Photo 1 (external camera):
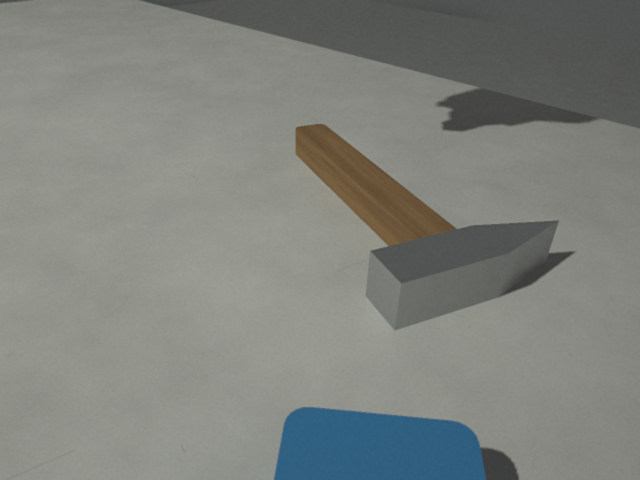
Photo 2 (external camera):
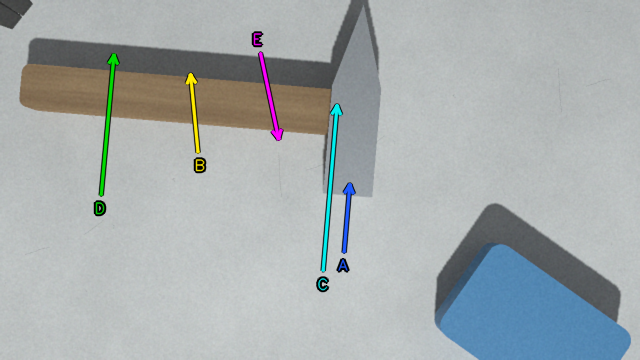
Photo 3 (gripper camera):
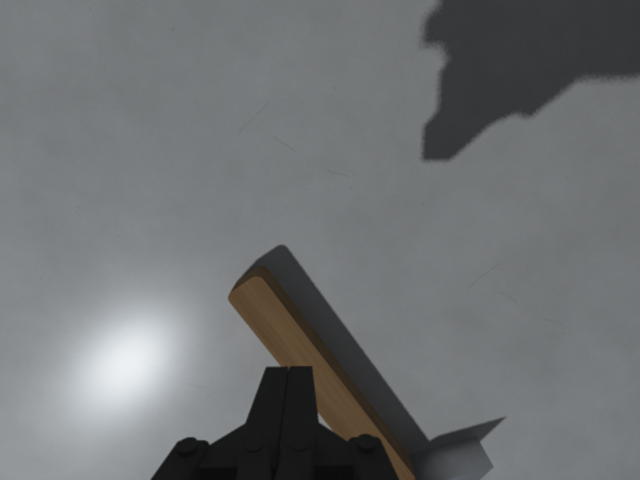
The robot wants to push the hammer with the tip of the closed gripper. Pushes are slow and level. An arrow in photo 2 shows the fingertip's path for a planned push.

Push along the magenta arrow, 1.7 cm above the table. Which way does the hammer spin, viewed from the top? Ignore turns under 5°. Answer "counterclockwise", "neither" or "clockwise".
counterclockwise
